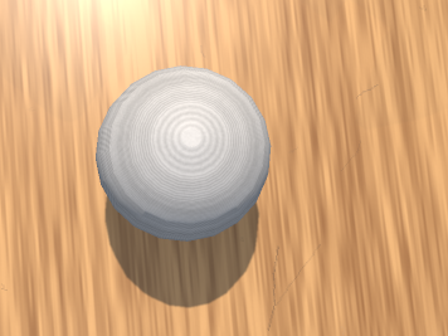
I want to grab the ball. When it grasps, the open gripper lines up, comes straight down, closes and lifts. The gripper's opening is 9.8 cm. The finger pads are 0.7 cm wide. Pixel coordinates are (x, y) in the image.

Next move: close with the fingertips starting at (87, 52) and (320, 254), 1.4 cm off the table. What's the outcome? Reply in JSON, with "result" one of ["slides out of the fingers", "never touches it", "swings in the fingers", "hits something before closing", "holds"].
{"result": "holds"}
